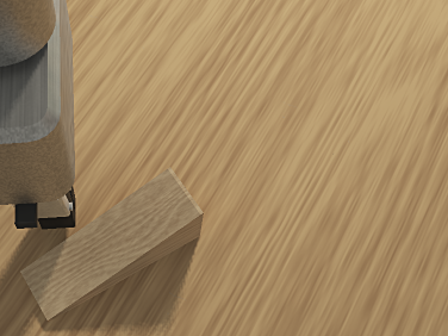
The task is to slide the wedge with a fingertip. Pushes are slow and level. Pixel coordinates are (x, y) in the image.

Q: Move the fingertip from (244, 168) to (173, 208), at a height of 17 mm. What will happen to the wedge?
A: It slides along with almost no turn.

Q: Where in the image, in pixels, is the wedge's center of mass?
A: (131, 235)

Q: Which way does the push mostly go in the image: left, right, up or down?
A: left
